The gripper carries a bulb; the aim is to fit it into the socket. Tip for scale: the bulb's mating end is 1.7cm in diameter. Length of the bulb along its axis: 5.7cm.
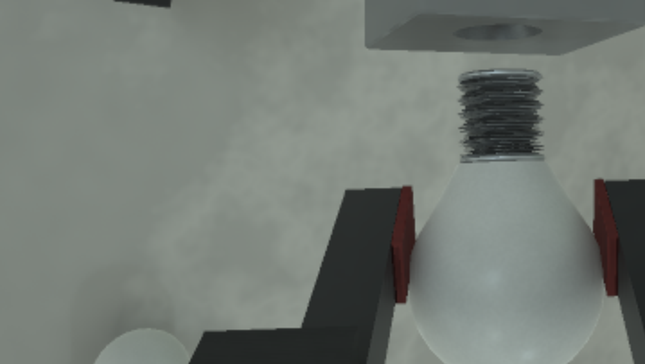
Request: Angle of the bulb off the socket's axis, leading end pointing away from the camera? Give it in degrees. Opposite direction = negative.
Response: 0
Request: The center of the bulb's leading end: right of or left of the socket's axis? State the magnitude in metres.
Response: Right, 0.0002 m
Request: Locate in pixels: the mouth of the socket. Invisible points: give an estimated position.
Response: [497, 32]
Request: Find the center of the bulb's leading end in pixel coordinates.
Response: [499, 74]
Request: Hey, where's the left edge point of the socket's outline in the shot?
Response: [453, 34]
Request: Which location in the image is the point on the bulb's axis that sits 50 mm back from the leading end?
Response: [508, 344]
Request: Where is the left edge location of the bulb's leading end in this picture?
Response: [460, 75]
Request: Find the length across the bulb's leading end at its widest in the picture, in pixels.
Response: 79 px
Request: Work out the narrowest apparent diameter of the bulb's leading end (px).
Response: 11 px
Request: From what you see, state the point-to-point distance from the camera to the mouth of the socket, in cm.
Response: 17.4 cm
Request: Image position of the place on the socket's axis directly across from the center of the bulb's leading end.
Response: [498, 74]
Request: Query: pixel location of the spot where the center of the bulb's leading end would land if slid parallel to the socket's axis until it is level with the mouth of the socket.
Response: [498, 32]
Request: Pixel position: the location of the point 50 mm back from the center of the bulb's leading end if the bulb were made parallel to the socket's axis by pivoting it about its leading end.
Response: [508, 344]
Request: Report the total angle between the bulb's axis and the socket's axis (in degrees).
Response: 0 degrees
